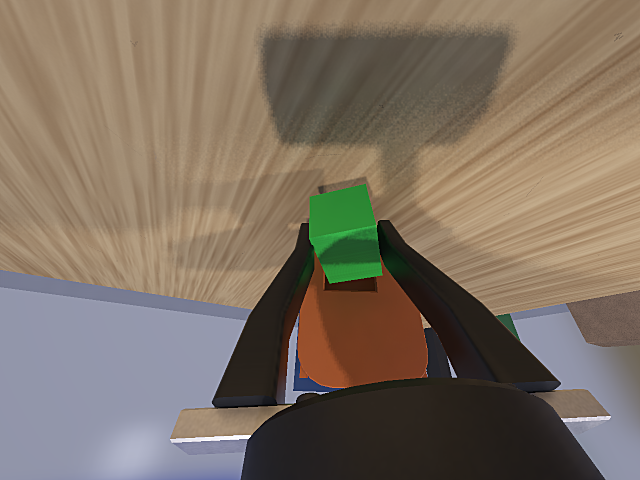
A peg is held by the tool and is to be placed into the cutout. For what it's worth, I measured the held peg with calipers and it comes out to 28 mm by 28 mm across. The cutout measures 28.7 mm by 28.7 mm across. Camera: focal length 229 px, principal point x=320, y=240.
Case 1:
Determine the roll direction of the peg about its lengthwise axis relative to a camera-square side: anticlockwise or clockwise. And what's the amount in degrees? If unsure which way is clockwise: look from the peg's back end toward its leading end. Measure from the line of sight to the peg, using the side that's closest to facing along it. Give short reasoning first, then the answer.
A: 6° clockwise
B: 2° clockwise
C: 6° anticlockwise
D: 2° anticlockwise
Across its leading end, its midline runs from x=328, y=262 to x=377, y=254
Square to the camera, that would run from x=328, y=264 to x=376, y=252
So it's rolled about 6° clockwise
=> A

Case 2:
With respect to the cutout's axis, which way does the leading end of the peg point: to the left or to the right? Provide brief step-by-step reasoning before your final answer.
Leading end at x=352, y=258
30 mm back along its center line: x=342, y=221
If it were straight, that would be at x=359, y=228
The difference has a component of 18.7 px to the left
At about 2.17 px/mm, that's 18.7 / 2.17 = 8.6 mm
Its back end leans asin(8.6 / 30) = 17° that way, so its leading end points to the right
=> Right

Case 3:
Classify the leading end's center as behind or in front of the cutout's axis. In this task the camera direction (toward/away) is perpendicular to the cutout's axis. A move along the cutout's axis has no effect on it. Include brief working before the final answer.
Leading end at x=352, y=258, cutout at x=349, y=266
Gap along the axis ≈ 8.1 mm
Pushed straight in, it lands at x=351, y=264
Its miss has a component of 2.6 px away from the viewer
Scale that way ≈ 1.51 px/mm
Offset = 2.6 / 1.51 = 1.7 mm
=> Behind

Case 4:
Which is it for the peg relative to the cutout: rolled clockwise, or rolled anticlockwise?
Anticlockwise

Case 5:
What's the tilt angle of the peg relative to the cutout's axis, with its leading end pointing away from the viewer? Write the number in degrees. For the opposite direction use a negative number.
-6
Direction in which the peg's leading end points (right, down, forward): [0.26, 0.64, 0.72]
